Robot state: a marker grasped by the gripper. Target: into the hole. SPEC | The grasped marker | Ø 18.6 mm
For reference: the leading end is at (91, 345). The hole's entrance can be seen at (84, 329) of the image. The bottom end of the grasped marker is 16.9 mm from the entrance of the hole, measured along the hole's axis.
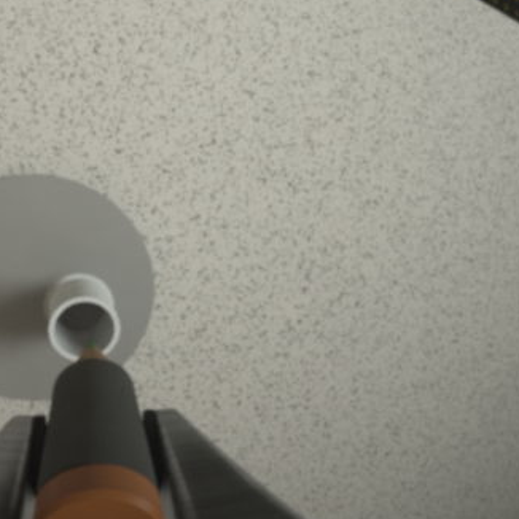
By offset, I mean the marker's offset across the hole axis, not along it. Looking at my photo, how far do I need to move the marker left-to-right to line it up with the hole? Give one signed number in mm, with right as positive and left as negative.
-1 mm
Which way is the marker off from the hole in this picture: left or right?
right
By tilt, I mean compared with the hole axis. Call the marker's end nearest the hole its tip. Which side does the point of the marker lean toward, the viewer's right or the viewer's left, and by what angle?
The viewer's right, 4°
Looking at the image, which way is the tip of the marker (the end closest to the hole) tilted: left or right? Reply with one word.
right
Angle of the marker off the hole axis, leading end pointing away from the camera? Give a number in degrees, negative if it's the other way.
-2
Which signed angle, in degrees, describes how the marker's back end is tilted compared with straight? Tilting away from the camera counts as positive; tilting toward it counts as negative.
+2°
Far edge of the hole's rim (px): (91, 356)
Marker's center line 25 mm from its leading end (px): (93, 378)
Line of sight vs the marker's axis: 20°
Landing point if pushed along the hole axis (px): (87, 330)
